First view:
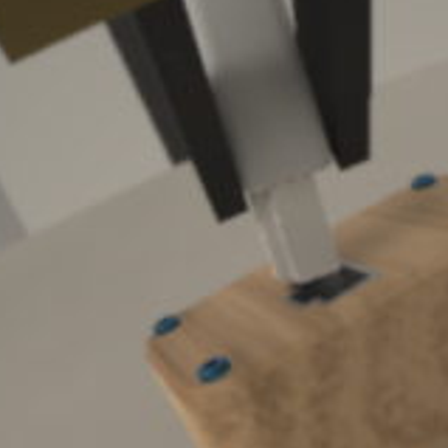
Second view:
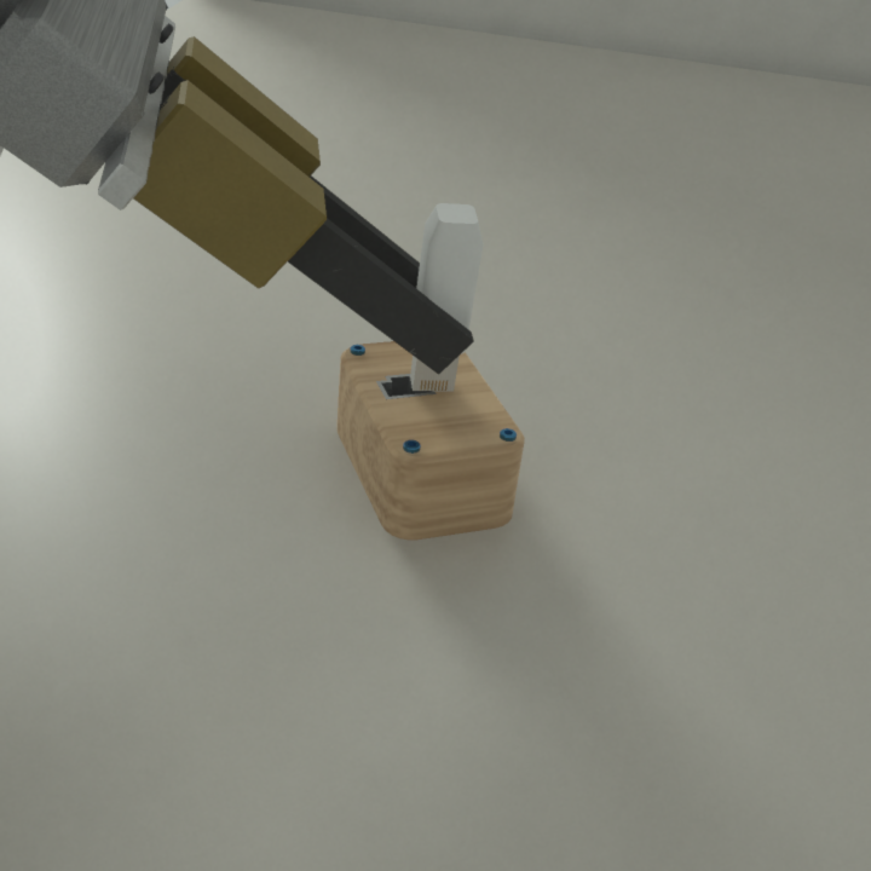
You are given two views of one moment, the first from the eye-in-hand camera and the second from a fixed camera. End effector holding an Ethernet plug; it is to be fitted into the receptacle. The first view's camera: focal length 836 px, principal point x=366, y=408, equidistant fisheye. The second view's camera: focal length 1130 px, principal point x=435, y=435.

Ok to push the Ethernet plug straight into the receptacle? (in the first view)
No. Swing the Ethernet plug's tail end 7 deg left, pivoting on its lower end. Roll it 12 deg counterclockwise, as seen from its tail end. Shift the Ethernet plug 1.7 mm right and 7.2 mm towards the camera. Then push it straight in.
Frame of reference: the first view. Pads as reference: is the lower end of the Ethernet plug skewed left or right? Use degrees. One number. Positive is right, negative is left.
-4
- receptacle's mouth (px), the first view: x=331, y=281
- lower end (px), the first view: x=312, y=268
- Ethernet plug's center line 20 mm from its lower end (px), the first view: x=273, y=142
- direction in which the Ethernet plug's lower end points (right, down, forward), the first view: [0.26, 0.85, 0.45]
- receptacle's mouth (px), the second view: x=406, y=387
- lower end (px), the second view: x=431, y=384
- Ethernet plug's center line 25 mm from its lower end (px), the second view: x=442, y=310
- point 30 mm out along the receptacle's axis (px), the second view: x=414, y=291
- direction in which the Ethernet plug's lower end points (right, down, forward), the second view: [-0.12, 0.76, 0.64]
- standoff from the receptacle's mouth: 0.6 mm
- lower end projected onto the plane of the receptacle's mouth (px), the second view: x=431, y=386
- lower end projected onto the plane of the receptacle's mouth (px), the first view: x=313, y=271
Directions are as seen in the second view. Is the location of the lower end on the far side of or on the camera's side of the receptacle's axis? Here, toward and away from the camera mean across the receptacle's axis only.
far side
